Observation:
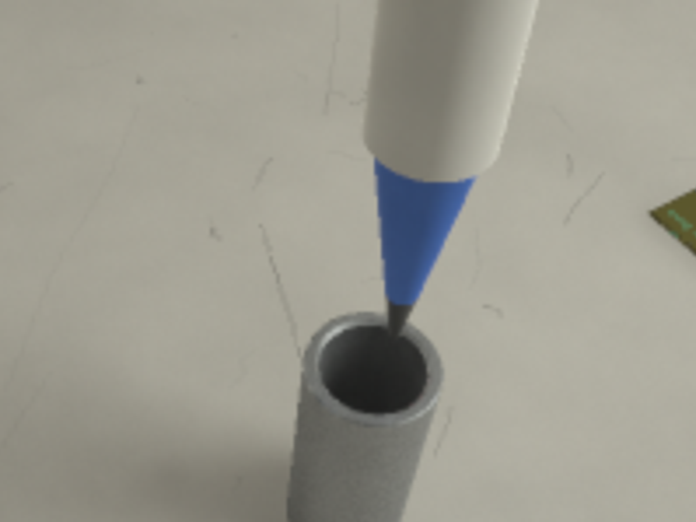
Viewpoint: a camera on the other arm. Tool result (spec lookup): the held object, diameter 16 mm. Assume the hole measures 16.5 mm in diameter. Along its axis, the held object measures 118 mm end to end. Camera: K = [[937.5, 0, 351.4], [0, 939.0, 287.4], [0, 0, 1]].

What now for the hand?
Shift the held object 2.0 mm left and 1.2 mm closer to the camera. Then push it straight in.
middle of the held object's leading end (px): (394, 333)
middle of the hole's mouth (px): (373, 365)
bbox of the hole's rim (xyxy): [319, 322, 428, 411]
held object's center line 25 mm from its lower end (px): (417, 209)
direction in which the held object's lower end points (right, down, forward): [-0.08, 0.66, 0.75]
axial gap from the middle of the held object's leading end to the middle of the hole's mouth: 6.9 mm
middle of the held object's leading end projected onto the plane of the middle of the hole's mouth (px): (388, 362)
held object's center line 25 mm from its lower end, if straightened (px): (422, 209)
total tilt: 1°
